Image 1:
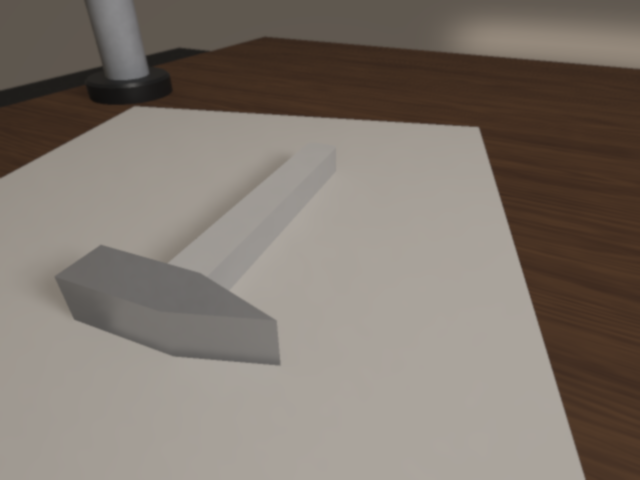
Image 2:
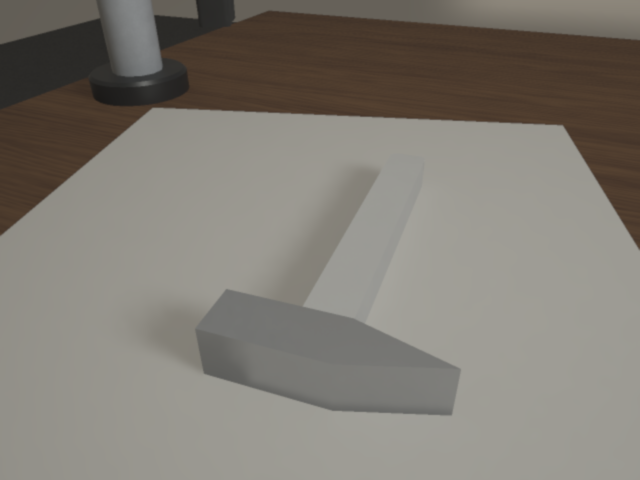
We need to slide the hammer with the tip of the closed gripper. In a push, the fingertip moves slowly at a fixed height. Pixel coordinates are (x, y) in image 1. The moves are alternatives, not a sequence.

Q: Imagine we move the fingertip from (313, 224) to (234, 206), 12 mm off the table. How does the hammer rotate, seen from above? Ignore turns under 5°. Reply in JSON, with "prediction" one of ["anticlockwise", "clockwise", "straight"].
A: {"prediction": "anticlockwise"}

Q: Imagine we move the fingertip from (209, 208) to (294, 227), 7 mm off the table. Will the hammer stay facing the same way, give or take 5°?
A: No.

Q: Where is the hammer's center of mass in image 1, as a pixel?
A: (172, 290)
